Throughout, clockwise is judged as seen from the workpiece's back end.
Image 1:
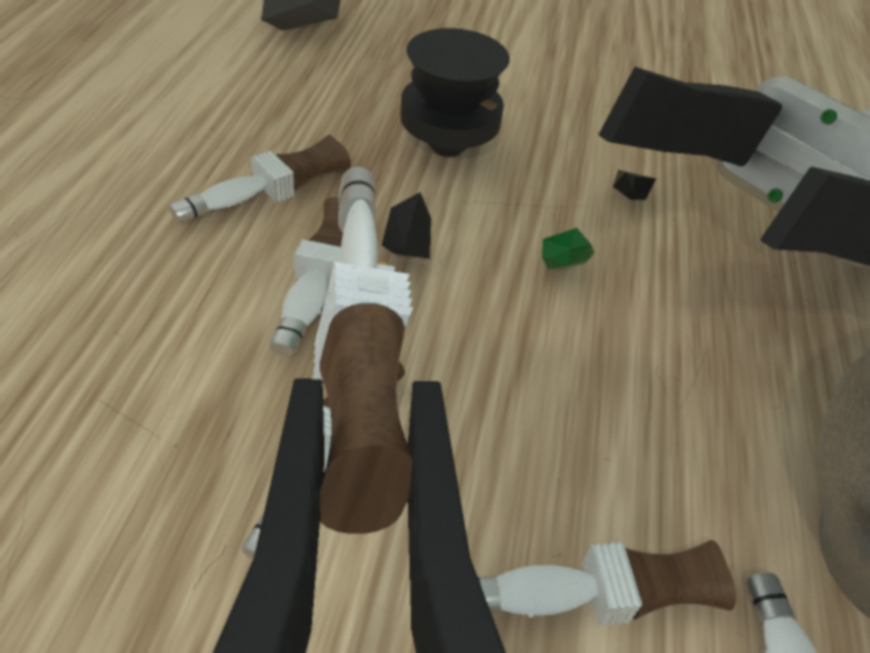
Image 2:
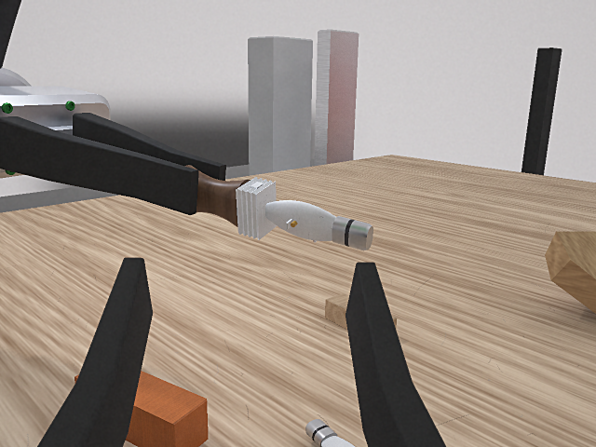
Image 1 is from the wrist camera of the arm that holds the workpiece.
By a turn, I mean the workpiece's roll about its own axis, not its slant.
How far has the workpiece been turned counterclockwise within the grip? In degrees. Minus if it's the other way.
-12
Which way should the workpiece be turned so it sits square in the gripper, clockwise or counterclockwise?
Counterclockwise
